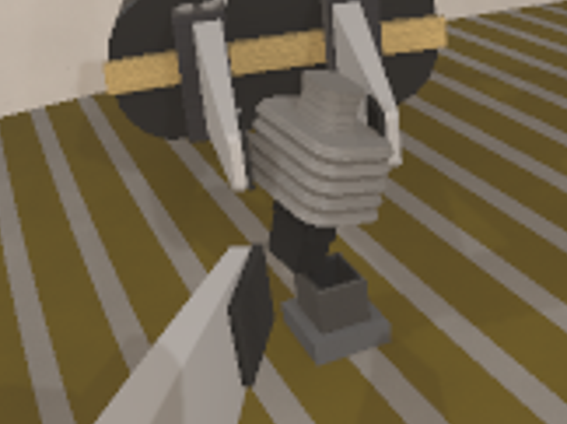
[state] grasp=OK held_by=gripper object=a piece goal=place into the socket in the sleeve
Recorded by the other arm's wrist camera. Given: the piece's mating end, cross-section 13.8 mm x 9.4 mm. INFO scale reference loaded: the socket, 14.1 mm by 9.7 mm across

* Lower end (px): (295, 260)
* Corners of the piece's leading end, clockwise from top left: (268, 250), (295, 246), (322, 270), (294, 274)
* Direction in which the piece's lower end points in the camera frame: [-0.27, 0.89, 0.38]
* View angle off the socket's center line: 62 deg
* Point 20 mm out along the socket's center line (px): (319, 201)
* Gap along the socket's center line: 2.9 mm
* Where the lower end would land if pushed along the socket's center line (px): (296, 269)

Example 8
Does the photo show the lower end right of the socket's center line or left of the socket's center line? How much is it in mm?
8.2 mm left

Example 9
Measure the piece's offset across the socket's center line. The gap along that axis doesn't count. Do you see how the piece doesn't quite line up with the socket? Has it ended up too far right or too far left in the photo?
It's ended up too far left.

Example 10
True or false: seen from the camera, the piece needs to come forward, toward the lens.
True

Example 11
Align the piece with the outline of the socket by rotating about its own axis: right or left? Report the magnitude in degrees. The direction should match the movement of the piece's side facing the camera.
Unclear from this view: somewhere between 17 deg left and 15 deg right. I'd look again from closer, or from another side.

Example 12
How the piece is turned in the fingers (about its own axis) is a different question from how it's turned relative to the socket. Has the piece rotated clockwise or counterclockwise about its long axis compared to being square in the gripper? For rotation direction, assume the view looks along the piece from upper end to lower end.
Counterclockwise

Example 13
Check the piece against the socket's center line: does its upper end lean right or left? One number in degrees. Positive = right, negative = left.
+18

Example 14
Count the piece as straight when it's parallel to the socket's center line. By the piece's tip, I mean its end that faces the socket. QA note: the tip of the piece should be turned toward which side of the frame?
Right
